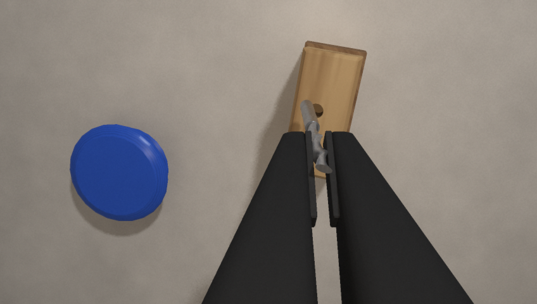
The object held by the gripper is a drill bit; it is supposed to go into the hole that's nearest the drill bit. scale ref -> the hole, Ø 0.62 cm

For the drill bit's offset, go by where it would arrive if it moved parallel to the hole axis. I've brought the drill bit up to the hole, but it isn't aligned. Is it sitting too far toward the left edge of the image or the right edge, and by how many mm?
The left edge, 3 mm
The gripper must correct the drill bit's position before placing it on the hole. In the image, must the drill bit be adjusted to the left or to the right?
To the right
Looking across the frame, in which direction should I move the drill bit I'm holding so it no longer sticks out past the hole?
To the right.
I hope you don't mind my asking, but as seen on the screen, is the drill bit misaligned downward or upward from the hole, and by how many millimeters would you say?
Upward, 4 mm
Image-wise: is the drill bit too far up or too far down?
Too far up
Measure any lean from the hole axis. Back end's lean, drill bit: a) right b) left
a
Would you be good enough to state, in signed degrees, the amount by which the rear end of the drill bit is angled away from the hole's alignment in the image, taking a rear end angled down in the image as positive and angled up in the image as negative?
+8.8°
